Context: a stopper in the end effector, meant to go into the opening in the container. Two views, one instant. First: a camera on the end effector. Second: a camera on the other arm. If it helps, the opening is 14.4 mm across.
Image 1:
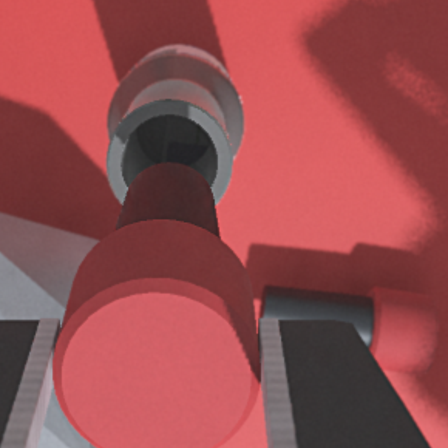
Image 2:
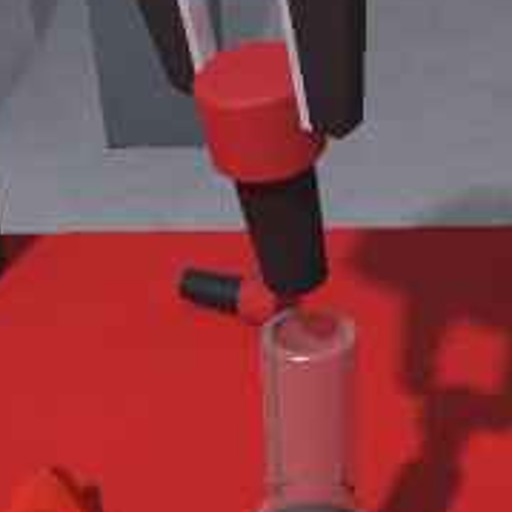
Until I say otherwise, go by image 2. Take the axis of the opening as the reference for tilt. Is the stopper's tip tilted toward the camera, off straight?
No.
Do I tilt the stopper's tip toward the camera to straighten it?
Yes.
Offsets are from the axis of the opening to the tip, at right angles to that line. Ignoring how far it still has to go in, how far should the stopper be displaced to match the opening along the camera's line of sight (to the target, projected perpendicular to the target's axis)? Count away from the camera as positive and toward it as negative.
+3 mm
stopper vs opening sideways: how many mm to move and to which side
2 mm, right
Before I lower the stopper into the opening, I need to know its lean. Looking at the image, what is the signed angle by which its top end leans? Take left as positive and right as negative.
8°
